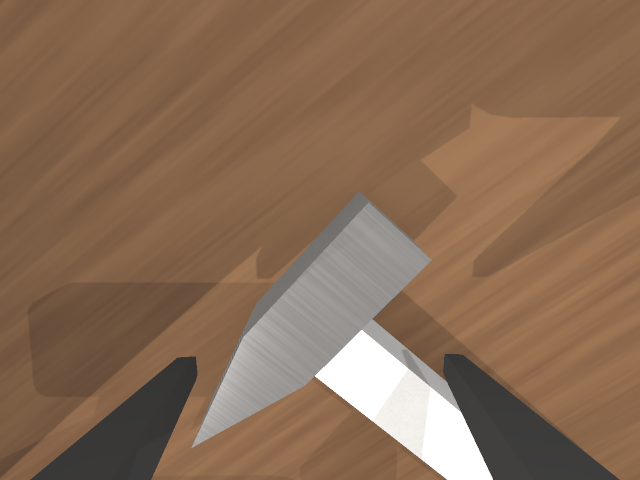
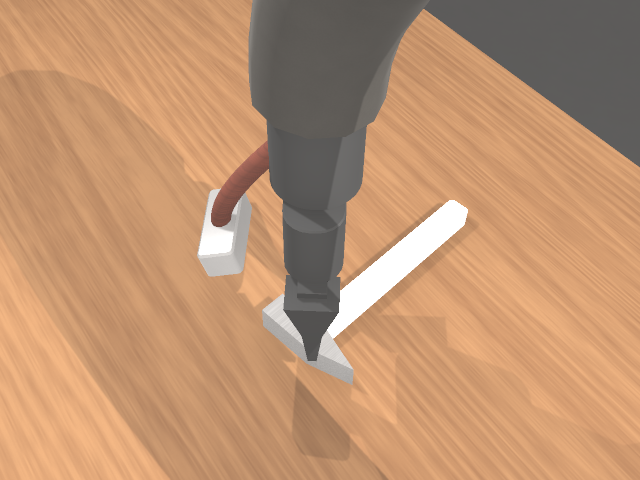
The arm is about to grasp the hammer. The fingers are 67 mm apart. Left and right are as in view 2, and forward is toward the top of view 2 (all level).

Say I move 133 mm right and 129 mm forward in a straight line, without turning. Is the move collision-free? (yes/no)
yes
